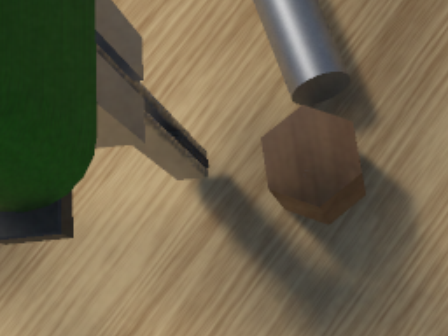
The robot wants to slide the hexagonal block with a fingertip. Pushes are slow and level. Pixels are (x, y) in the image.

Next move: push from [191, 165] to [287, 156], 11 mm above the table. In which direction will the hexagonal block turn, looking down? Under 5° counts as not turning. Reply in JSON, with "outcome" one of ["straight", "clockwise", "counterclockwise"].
{"outcome": "clockwise"}

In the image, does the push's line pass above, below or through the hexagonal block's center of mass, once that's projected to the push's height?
Above it

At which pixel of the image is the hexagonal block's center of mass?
[316, 168]
